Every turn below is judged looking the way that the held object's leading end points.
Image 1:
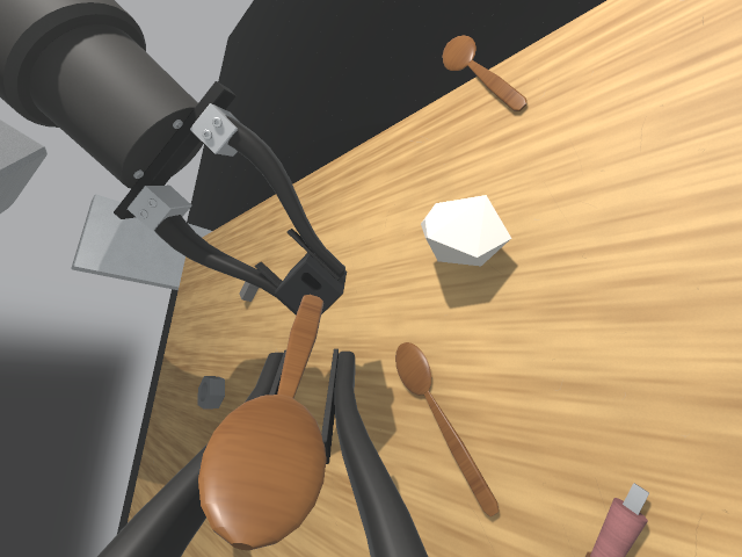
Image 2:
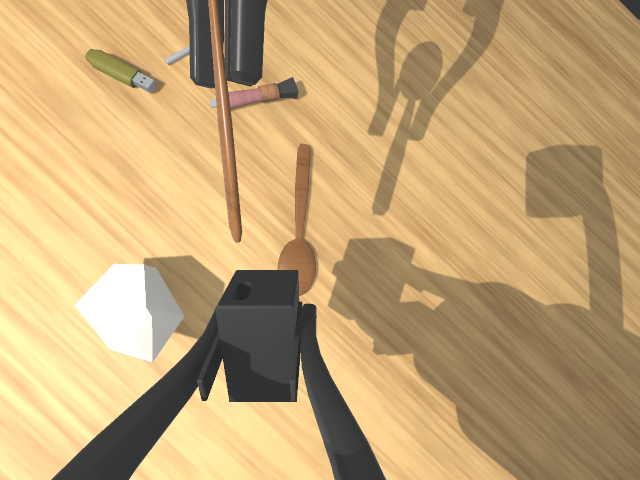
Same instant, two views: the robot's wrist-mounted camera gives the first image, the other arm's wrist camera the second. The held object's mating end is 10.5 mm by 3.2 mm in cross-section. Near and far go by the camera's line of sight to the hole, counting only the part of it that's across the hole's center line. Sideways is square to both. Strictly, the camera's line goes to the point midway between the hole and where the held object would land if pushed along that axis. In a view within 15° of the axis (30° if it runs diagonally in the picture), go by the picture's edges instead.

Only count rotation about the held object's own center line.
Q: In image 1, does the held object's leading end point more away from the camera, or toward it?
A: away
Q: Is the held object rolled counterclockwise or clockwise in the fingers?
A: clockwise
